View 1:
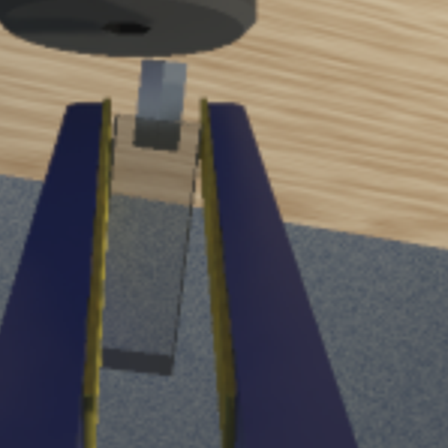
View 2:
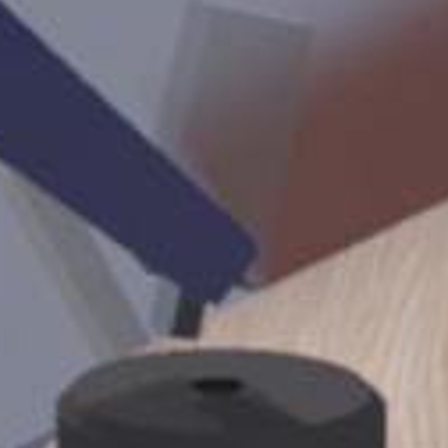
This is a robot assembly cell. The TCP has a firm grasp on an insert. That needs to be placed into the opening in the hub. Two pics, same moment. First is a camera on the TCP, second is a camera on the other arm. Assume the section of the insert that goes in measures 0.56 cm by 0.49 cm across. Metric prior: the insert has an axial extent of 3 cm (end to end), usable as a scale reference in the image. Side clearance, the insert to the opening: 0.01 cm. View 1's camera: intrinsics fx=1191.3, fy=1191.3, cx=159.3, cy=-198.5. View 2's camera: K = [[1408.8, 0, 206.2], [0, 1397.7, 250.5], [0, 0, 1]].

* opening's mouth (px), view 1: [126, 28]
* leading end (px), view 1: [165, 61]
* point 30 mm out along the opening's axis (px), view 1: [114, 323]
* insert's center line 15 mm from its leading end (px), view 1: [149, 206]
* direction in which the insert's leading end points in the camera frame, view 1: [0.11, -0.97, 0.23]
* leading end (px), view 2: [176, 331]
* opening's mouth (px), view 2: [217, 384]
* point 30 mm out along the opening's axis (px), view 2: [218, 50]
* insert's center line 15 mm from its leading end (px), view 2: [212, 175]
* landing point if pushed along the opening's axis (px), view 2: [176, 374]
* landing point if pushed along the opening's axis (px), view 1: [166, 23]
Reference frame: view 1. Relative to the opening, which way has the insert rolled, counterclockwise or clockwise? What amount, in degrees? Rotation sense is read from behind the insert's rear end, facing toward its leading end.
16.5° counterclockwise
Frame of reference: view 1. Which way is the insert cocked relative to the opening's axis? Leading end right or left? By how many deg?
4.4° right
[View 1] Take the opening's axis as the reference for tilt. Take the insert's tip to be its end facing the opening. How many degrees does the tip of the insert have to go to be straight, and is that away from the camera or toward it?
12.0°, away from the camera
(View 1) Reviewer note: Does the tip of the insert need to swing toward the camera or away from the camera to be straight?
The tip needs to swing 12.0° away from the camera.
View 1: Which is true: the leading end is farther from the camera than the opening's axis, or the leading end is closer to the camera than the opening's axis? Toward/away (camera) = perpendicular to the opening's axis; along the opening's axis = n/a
closer
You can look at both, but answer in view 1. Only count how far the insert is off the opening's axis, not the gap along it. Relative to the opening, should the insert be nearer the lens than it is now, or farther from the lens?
Farther
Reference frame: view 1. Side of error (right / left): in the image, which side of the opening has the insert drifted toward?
Right
